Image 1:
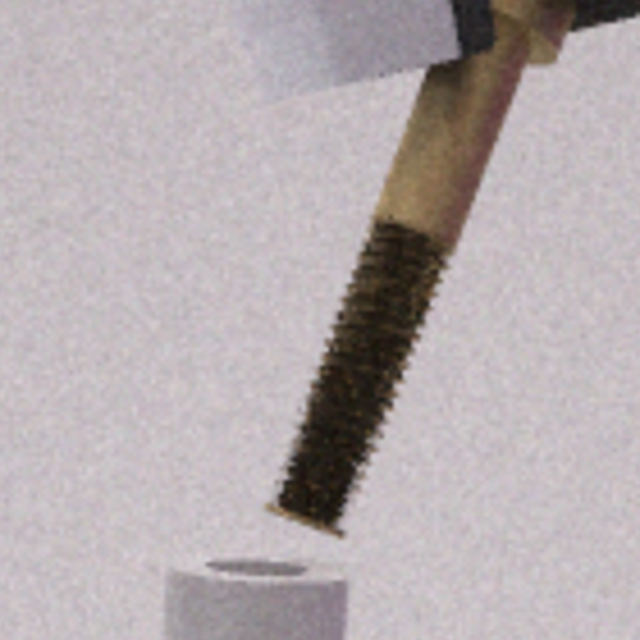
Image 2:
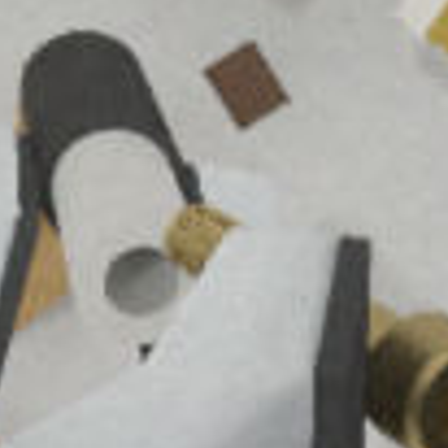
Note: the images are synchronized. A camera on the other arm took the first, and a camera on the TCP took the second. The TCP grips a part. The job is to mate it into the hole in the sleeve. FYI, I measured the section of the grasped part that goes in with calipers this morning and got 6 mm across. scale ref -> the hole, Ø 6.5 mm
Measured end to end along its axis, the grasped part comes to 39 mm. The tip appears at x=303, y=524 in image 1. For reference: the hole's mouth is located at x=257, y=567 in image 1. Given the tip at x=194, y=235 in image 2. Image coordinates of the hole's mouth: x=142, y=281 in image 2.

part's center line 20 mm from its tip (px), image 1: x=413, y=232
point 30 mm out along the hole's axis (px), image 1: x=289, y=58
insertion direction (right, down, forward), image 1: [-0.07, 0.97, 0.22]
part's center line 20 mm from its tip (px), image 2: x=317, y=312
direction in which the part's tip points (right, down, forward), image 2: [-0.60, -0.25, 0.76]
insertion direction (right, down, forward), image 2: [-0.32, -0.32, 0.89]
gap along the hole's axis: 0.002 m
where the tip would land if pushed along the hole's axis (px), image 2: x=190, y=226
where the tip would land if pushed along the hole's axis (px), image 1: x=300, y=557
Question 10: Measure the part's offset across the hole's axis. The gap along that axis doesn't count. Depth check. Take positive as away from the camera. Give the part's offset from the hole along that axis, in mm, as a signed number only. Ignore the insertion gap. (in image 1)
+6
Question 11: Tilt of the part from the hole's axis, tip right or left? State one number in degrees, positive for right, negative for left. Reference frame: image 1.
-17
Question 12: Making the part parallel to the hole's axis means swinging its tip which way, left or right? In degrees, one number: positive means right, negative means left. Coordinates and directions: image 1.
17
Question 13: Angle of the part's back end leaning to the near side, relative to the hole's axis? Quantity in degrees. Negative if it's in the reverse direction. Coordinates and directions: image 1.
-7
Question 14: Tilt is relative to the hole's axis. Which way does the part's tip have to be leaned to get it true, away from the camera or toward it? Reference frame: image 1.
Away
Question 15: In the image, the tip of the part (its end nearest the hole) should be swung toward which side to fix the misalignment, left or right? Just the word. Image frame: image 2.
right
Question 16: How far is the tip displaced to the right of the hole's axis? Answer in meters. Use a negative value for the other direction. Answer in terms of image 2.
0.005
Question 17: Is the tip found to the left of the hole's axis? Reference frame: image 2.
no
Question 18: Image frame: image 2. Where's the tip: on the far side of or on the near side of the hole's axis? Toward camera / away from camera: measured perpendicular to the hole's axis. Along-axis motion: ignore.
near side
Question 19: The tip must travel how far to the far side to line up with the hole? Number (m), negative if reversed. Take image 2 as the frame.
0.003
